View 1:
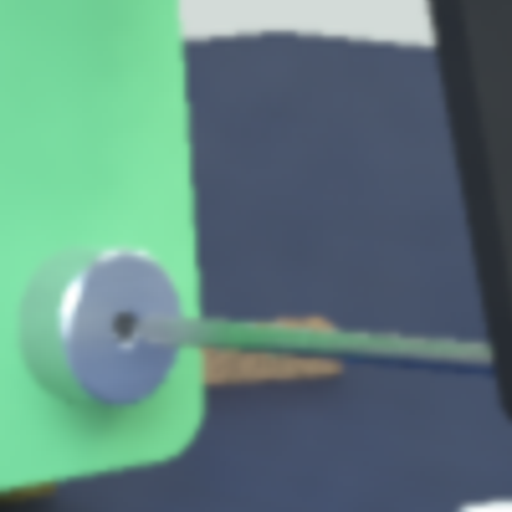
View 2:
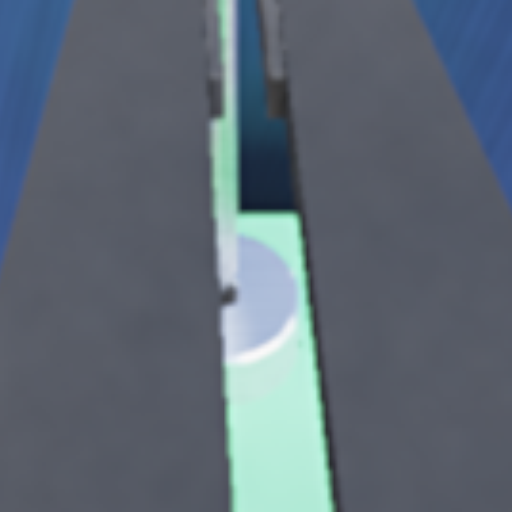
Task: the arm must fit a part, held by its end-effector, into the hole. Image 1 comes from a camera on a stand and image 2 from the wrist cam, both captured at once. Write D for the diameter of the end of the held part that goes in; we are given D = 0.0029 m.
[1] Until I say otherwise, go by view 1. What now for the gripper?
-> It's lined up and straight, so push it straight in.
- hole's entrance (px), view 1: (126, 327)
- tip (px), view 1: (126, 326)
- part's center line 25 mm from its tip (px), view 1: (290, 341)
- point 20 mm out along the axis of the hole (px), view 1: (255, 339)
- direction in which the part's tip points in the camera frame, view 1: [-0.66, -0.11, 0.74]
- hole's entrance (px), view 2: (223, 291)
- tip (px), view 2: (223, 292)
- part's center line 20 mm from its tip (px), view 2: (222, 162)
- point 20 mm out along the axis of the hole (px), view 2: (222, 162)
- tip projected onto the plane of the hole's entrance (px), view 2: (223, 292)
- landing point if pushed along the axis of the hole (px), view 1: (125, 326)
